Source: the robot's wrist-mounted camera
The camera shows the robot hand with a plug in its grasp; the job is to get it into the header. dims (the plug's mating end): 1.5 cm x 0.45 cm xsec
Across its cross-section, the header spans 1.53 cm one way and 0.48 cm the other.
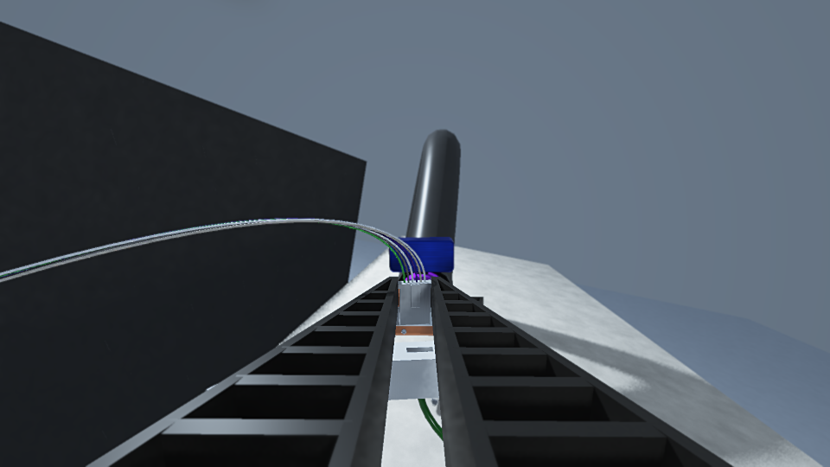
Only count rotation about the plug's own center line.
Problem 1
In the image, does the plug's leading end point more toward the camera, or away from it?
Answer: Away
